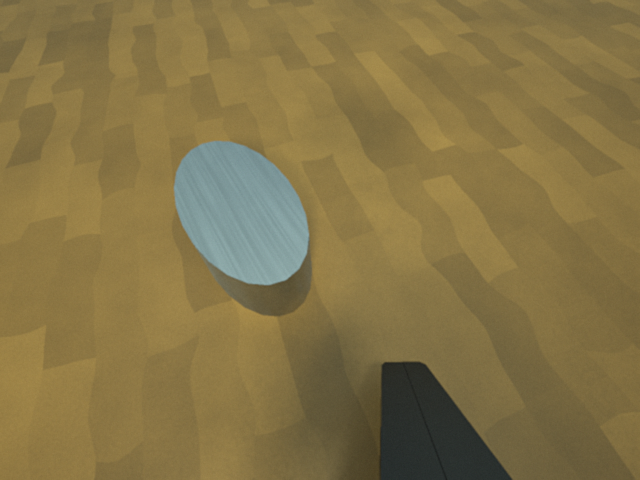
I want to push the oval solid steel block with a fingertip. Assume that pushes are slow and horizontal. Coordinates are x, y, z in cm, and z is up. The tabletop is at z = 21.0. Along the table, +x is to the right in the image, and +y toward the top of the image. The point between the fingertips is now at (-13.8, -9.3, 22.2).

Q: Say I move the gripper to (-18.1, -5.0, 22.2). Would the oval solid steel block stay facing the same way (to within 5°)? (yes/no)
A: yes
